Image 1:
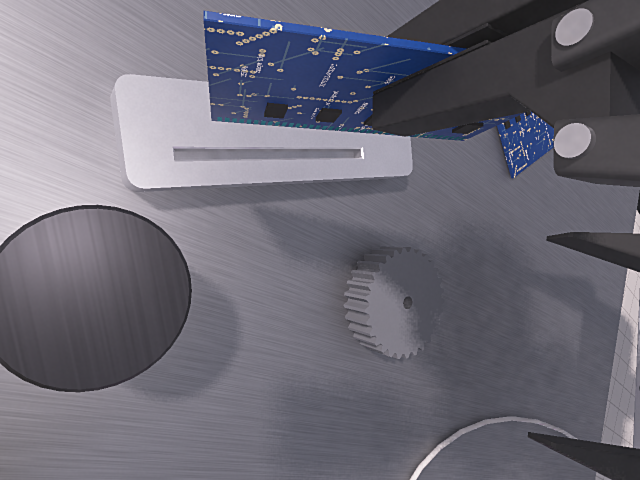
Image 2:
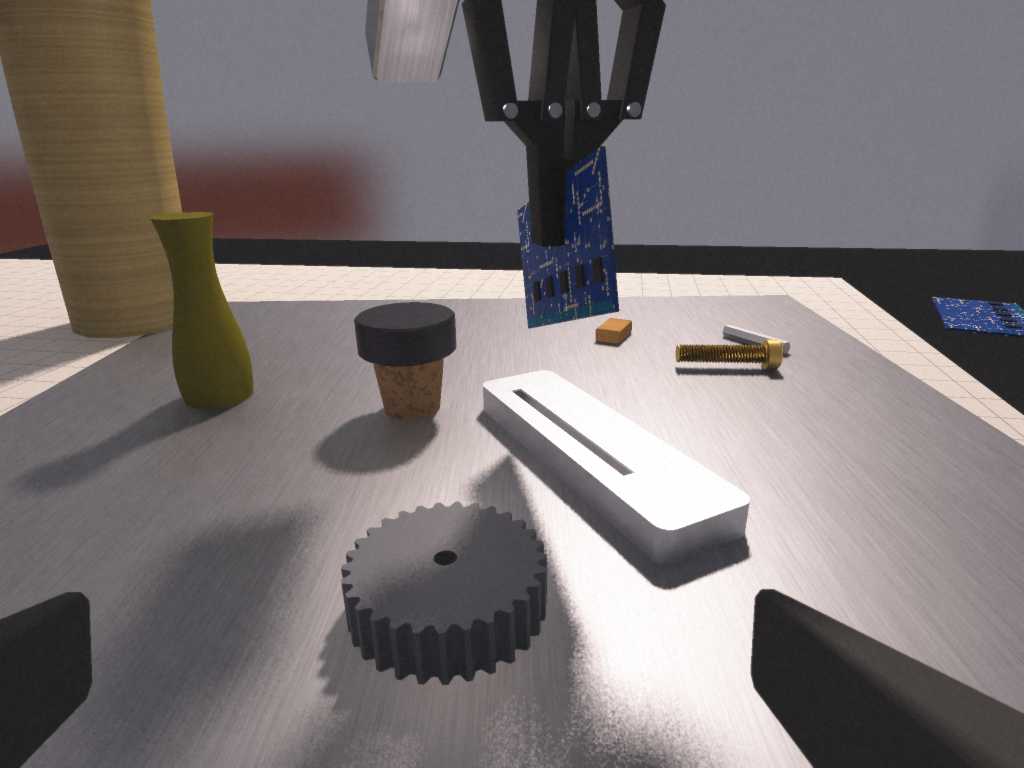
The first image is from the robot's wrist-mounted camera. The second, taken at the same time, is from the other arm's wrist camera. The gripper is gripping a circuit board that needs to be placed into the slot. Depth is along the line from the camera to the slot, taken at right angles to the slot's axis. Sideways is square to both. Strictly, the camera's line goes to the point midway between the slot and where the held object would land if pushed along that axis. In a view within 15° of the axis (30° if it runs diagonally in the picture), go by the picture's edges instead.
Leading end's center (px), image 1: (347, 129)
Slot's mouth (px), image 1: (282, 153)
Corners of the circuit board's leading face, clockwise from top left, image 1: (218, 116), (458, 135), (458, 140), (218, 121)
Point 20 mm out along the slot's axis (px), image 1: (309, 143)
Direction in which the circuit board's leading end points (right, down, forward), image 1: [-0.24, 0.03, 0.97]
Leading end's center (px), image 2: (566, 321)
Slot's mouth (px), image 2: (564, 426)
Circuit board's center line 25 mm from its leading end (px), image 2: (560, 252)
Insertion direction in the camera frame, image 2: [0.02, 0.92, 0.38]
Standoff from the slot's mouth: 42.3 mm
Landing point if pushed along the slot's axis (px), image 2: (564, 425)
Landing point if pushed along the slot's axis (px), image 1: (281, 153)

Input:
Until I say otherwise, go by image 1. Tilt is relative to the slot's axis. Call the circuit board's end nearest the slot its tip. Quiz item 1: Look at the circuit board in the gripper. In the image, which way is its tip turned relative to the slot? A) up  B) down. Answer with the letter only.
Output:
B

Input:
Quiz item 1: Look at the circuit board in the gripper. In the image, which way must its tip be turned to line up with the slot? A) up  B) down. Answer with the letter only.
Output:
A

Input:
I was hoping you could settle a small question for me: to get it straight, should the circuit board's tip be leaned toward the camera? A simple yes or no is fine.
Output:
Yes

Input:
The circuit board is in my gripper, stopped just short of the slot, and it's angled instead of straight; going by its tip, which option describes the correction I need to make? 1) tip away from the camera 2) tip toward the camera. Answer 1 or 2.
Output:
2

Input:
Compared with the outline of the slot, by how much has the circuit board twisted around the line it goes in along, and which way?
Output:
Clockwise, 8°.

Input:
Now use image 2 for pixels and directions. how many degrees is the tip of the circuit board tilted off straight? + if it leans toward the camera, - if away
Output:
+19°

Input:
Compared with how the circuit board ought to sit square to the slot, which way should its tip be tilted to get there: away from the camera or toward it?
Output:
Away from the camera
